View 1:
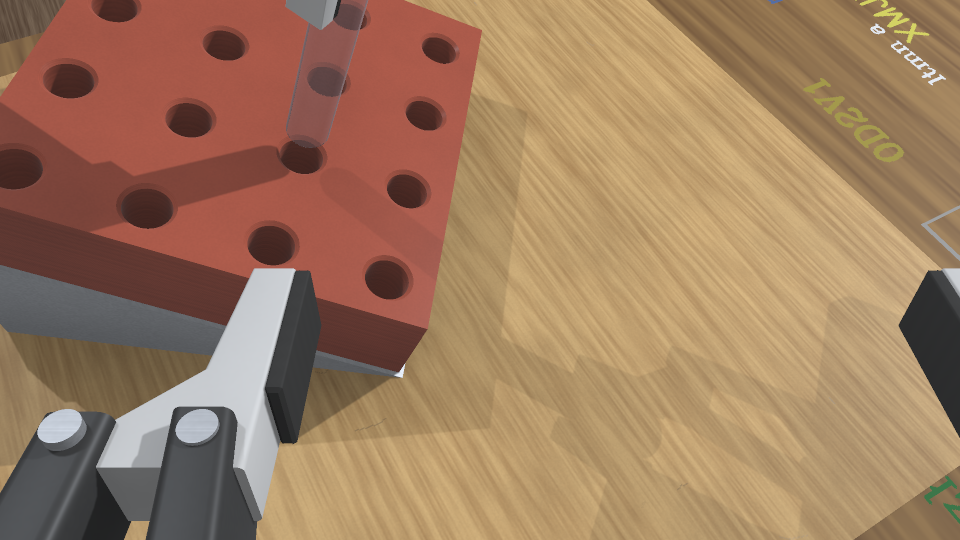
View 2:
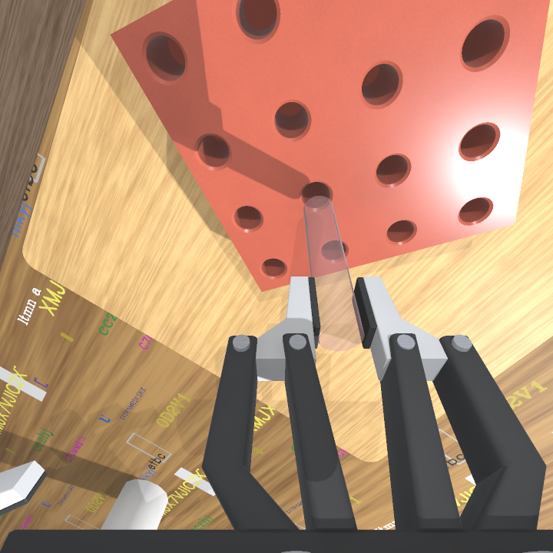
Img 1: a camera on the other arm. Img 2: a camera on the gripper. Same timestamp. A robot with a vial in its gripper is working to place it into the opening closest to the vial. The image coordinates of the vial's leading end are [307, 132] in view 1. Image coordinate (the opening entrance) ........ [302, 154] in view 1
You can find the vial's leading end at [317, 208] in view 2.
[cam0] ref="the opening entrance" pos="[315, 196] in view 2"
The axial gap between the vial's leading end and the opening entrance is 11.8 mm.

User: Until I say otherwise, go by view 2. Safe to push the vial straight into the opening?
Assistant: Yes. It's lined up and straight, so push it straight in.

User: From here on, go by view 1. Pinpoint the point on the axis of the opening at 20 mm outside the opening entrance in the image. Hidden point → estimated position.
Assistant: [311, 117]

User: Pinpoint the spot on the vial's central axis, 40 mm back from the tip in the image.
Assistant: [329, 46]

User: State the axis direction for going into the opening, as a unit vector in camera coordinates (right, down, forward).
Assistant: [-0.34, 0.50, 0.80]

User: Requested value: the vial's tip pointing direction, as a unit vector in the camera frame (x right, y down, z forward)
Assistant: [-0.34, 0.50, 0.80]

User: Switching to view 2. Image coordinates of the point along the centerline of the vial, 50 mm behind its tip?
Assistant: [330, 276]

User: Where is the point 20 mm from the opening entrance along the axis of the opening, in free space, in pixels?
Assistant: [319, 217]

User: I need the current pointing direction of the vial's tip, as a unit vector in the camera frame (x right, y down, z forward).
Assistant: [0.00, -0.68, 0.73]

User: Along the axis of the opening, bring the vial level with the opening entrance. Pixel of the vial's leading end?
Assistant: [315, 196]

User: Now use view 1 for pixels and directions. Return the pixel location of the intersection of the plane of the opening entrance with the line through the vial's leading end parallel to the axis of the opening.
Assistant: [301, 154]
